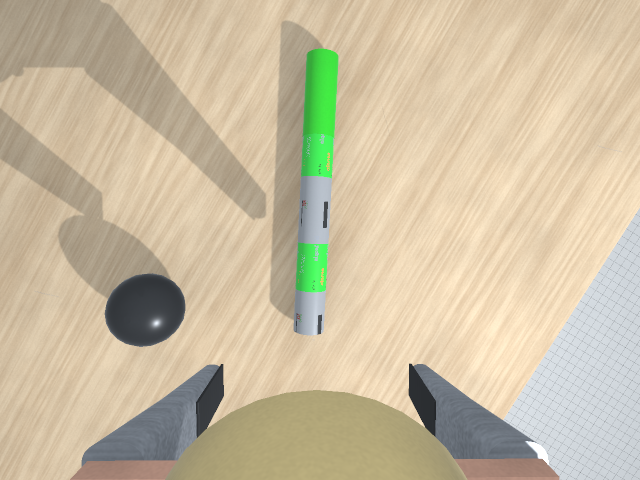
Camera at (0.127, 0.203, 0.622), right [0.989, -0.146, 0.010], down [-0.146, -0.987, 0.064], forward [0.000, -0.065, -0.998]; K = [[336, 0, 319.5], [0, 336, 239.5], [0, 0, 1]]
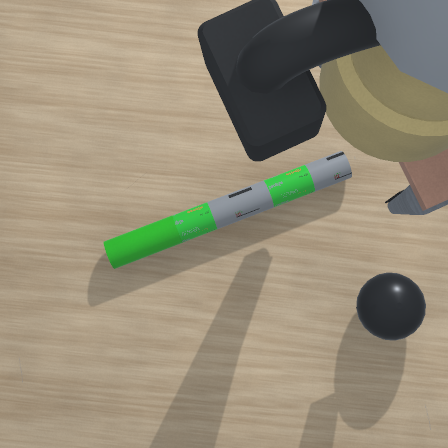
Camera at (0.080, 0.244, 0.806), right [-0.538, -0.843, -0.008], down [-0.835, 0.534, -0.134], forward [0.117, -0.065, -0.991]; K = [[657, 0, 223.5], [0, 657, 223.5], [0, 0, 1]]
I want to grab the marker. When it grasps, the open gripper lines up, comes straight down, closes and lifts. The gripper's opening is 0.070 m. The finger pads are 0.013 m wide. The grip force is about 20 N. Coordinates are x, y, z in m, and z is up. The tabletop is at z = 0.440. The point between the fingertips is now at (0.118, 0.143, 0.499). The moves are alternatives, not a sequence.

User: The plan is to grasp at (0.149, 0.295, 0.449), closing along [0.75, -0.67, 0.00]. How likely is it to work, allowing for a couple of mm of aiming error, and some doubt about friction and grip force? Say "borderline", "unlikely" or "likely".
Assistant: unlikely

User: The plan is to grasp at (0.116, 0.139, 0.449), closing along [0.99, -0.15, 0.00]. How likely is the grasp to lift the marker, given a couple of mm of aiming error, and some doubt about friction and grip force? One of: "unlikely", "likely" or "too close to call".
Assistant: too close to call

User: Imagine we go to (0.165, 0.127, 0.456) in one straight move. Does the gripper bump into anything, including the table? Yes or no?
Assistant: No

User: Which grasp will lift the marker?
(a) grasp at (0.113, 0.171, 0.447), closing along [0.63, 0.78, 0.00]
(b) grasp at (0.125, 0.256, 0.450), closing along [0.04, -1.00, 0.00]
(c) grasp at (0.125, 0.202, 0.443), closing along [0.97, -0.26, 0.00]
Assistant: (c)

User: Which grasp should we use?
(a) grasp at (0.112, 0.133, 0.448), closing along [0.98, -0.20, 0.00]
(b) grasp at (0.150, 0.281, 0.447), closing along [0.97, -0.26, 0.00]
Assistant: (b)

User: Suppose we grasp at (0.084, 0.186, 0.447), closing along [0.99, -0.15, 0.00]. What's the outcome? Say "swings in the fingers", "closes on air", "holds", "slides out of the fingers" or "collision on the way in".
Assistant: collision on the way in
